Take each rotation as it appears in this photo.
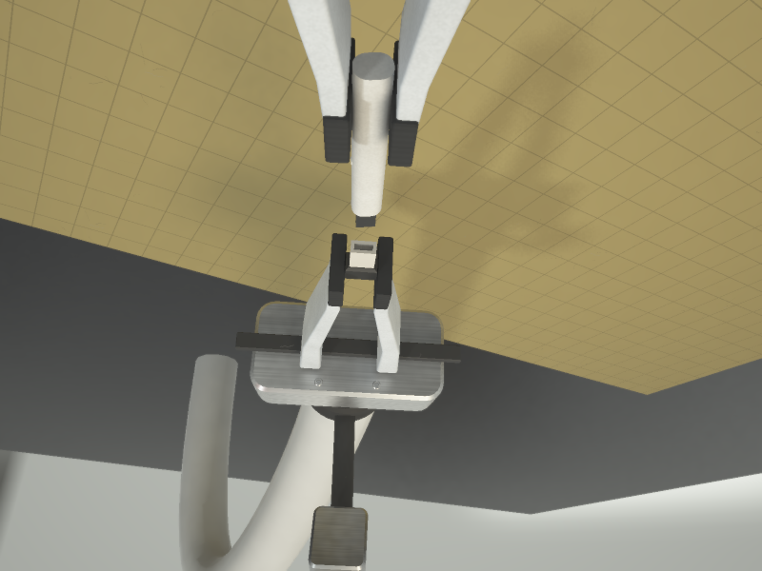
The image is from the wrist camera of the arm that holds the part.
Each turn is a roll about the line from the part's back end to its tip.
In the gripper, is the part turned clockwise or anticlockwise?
anticlockwise
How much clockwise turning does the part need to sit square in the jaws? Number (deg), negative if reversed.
7.5
